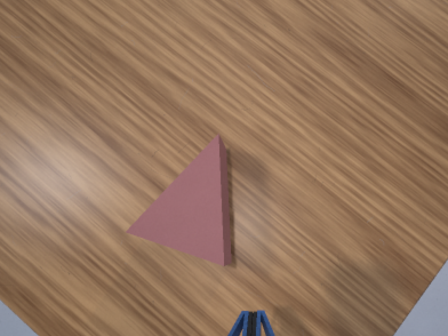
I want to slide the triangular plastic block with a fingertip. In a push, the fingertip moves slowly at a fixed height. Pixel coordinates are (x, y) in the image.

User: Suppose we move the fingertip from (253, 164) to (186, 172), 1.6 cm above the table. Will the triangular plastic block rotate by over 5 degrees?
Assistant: Yes.
